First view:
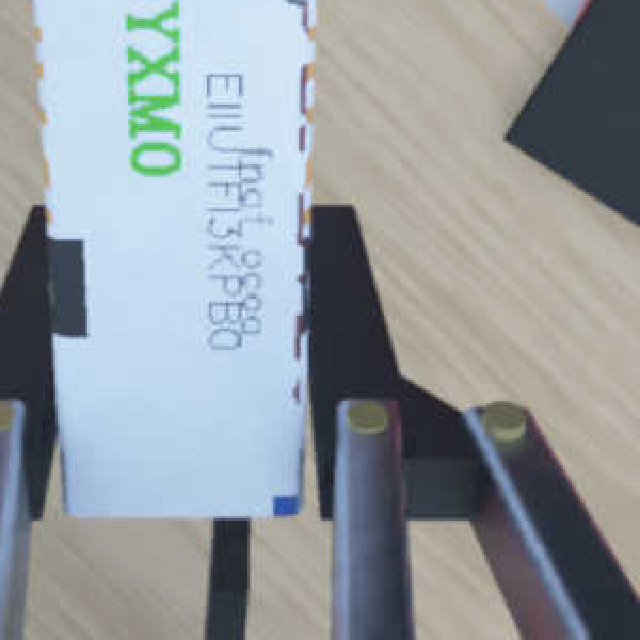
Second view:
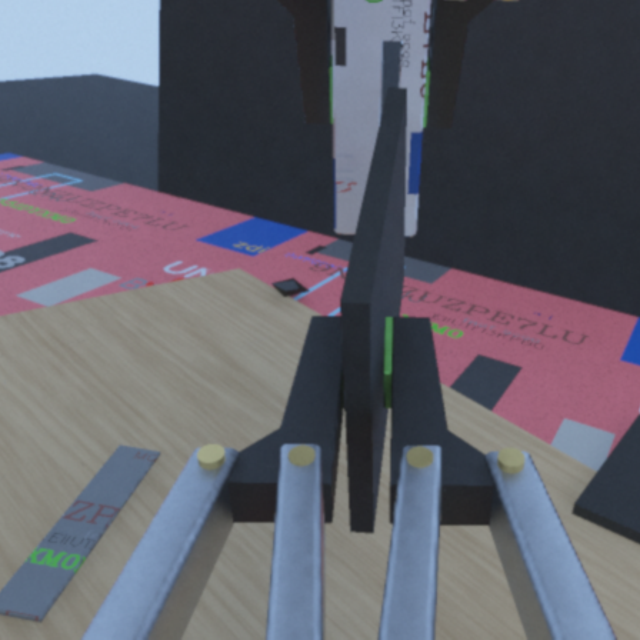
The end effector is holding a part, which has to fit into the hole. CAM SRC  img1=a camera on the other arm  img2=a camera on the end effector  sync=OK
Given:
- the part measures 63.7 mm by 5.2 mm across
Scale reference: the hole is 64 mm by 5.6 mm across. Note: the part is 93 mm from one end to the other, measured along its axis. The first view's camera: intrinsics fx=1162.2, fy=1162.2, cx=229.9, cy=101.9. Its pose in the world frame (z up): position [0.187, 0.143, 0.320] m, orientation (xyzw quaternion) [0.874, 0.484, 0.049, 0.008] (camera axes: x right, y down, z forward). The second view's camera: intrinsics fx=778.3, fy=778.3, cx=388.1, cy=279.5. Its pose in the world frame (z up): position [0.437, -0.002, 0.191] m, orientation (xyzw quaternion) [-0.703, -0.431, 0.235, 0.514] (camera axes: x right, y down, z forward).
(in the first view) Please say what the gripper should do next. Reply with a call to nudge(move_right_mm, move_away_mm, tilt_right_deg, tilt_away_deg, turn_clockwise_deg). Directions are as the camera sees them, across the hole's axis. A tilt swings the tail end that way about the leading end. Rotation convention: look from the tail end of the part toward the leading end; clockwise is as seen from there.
nudge(-3.0, -2.4, 4, 0, 2)
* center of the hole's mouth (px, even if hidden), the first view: (217, 313)
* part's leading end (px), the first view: (235, 454)
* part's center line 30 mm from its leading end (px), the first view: (223, 602)
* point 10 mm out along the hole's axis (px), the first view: (217, 369)
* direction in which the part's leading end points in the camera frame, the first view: [0.07, -0.94, -0.32]
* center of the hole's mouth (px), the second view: (388, 141)
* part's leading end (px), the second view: (396, 191)
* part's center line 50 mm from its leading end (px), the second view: (380, 296)
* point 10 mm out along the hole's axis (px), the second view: (387, 156)
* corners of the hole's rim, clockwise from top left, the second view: (382, 41), (401, 41), (393, 226), (377, 226)
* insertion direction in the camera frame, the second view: [0.02, -0.60, 0.80]
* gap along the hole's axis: 27.4 mm
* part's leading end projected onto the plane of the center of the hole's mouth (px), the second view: (397, 148)
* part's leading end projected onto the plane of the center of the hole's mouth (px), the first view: (236, 305)
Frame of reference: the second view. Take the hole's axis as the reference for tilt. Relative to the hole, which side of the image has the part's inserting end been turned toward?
Right
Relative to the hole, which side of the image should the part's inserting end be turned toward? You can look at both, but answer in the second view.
Left
